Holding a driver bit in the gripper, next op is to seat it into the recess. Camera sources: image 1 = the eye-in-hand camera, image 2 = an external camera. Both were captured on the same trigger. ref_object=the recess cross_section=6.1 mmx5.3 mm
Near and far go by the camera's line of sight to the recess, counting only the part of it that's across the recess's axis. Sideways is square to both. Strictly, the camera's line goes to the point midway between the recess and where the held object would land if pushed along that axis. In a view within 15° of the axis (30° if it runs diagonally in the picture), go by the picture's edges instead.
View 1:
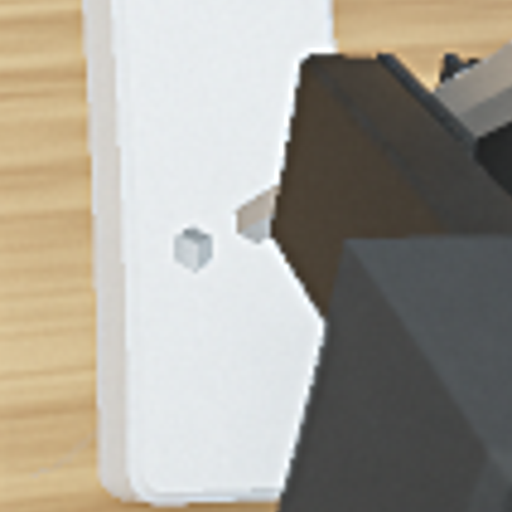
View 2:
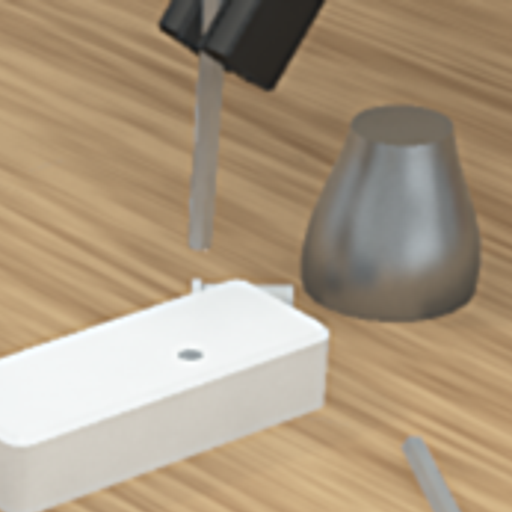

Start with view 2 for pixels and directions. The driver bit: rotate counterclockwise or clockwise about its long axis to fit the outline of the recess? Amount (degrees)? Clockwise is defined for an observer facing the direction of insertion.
Hard to tell from this view: probably between 10° clockwise and 18° counterclockwise. A closer look or another angle would help.
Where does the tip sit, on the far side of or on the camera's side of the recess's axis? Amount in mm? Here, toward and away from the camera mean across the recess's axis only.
0 mm
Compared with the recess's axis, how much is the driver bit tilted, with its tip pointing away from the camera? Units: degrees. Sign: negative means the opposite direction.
+1
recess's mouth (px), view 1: [193, 249]
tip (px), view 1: [254, 221]
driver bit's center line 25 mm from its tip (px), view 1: [338, 176]
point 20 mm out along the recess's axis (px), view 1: [246, 223]
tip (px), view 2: [199, 245]
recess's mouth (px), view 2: [190, 355]
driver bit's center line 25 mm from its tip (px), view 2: [207, 129]
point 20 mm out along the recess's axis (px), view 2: [194, 265]
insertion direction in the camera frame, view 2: [0.03, 0.80, 0.60]
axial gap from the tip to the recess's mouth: 25 mm
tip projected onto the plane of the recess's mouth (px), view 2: [194, 355]
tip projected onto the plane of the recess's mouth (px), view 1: [188, 252]
